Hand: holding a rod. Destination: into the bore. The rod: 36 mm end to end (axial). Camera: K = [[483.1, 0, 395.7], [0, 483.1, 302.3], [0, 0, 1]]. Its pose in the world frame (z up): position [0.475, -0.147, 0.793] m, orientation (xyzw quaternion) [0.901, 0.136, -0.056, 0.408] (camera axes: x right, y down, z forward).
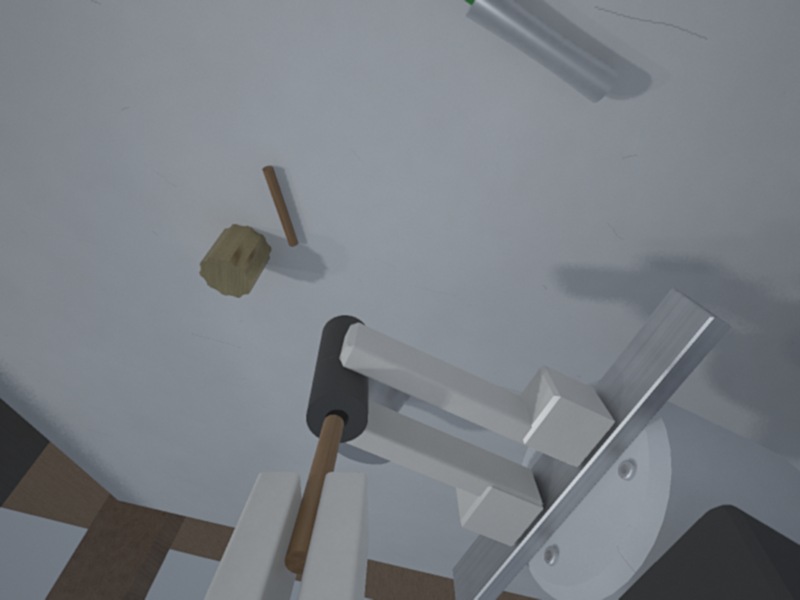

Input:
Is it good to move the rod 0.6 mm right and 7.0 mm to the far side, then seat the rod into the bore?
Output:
No. Swing the rod's rear end 4.2 degrees right and 6.9 degrees to the far side, pivoting on its tip. Then make that move, and push it straight in.
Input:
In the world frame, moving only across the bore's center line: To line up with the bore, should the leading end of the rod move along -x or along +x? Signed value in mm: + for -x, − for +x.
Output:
-1.6
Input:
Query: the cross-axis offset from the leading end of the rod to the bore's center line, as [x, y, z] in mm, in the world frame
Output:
[1.6, -6.3, 2.7]
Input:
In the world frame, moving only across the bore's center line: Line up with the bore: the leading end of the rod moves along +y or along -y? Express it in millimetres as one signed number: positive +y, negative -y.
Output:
-6.3
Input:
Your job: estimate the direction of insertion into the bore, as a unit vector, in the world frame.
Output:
[-0.16, -0.43, -0.89]
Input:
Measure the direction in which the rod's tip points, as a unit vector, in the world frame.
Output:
[-0.07, -0.53, -0.85]
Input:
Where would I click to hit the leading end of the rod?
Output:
(333, 423)
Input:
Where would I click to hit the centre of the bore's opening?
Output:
(337, 418)
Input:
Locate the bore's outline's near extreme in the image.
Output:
(338, 409)
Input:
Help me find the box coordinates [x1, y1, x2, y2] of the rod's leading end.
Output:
[323, 414, 343, 432]
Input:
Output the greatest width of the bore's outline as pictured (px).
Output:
24 px
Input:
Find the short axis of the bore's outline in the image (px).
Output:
19 px
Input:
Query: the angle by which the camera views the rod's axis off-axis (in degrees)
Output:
32.2 degrees
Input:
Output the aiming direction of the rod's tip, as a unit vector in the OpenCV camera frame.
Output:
[0.01, -0.30, 0.95]
